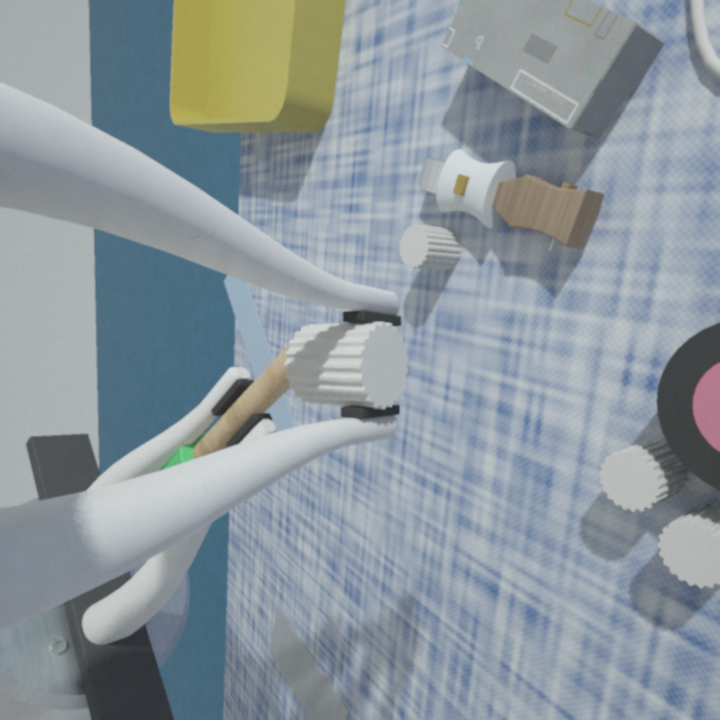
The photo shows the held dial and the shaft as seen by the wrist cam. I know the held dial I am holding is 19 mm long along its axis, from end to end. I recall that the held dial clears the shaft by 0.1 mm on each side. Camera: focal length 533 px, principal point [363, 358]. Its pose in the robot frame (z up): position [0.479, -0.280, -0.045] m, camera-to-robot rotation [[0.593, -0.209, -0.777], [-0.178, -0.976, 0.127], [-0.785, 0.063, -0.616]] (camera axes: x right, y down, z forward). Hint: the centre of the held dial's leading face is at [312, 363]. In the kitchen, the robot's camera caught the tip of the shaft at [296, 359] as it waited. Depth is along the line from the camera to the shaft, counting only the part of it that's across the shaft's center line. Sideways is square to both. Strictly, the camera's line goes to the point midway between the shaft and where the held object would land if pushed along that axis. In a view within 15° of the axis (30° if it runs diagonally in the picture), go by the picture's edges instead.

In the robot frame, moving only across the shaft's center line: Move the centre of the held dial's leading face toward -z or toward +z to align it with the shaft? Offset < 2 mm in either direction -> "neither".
neither

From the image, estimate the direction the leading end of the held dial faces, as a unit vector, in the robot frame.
[-0.94, 0.23, 0.27]

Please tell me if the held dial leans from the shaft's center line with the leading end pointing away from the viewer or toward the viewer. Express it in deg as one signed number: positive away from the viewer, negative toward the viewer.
9

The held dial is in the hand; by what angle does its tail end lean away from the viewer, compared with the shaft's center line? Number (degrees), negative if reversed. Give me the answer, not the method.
-9

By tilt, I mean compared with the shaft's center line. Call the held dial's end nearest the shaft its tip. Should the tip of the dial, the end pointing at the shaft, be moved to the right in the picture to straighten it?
Yes

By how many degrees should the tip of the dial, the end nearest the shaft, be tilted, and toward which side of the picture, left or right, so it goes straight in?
32° to the right

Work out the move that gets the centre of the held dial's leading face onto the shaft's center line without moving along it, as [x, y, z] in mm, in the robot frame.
[-1.3, 3.9, -0.2]

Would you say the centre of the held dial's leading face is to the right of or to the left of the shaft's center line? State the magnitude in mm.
right, 3.3 mm

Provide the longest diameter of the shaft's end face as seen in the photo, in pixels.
32 px

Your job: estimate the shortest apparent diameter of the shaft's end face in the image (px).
22 px

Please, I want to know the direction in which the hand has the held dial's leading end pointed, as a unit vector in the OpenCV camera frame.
[-0.81, -0.01, 0.59]

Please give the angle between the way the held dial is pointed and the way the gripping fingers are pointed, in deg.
90°

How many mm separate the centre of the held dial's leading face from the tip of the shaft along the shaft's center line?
4.9 mm

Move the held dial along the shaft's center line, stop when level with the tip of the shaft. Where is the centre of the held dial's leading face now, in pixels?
[301, 375]
